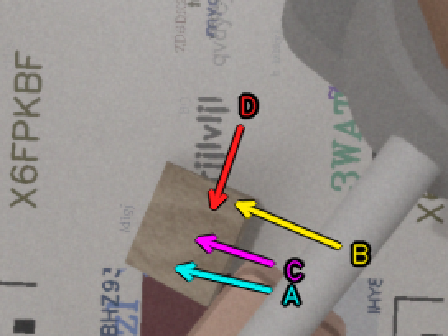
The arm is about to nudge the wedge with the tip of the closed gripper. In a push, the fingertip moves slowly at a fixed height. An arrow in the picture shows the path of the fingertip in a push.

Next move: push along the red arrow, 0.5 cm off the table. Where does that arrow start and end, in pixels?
From [240, 127] to [213, 206]

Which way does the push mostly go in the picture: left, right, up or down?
down

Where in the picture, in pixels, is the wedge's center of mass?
[201, 237]

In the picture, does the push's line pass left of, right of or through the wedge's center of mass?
Through it

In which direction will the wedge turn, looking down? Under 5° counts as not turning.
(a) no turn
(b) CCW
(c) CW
a
